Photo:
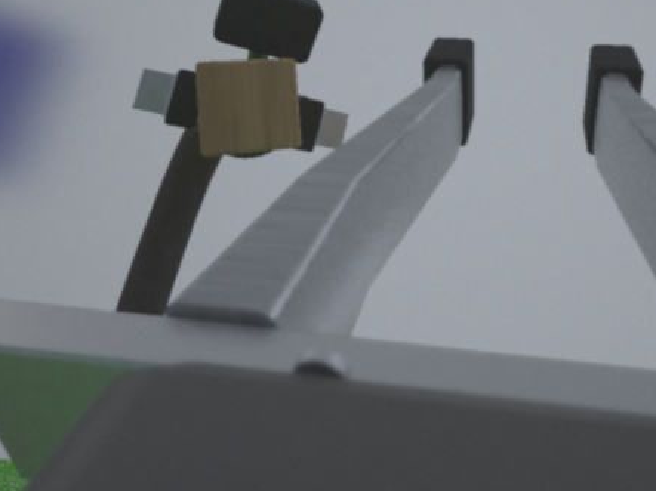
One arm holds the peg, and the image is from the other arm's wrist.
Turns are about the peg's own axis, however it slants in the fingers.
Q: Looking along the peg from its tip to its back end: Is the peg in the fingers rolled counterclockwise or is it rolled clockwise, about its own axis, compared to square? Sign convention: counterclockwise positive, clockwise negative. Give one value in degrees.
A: +17
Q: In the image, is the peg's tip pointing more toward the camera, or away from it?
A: toward
